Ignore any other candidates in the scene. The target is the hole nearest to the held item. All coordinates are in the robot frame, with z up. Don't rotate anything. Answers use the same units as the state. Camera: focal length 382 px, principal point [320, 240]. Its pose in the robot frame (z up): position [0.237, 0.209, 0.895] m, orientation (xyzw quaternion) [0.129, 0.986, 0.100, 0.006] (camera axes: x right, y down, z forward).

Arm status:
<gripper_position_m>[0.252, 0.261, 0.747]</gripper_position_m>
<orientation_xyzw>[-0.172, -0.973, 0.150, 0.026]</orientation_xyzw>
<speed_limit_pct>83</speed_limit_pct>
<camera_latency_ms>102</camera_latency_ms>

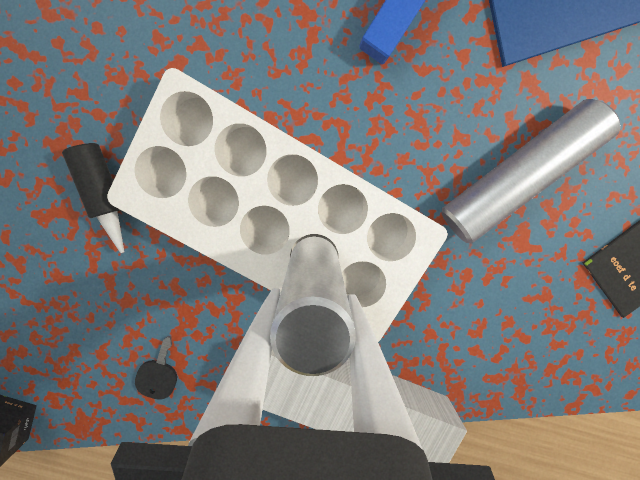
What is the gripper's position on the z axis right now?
0.747 m

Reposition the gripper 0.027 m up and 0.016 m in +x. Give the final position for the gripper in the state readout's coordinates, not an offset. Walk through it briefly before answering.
Now at [0.252, 0.261, 0.747]
Move by [0.016, 0.000, 0.027]
x: 0.252 + 0.016 = 0.268
y: 0.261 + 0.000 = 0.261
z: 0.747 + 0.027 = 0.774
Final answer: [0.268, 0.261, 0.774]

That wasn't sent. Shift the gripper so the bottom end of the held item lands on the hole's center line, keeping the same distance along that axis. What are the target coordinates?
[0.252, 0.261, 0.747]

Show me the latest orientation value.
[-0.172, -0.973, 0.150, 0.026]
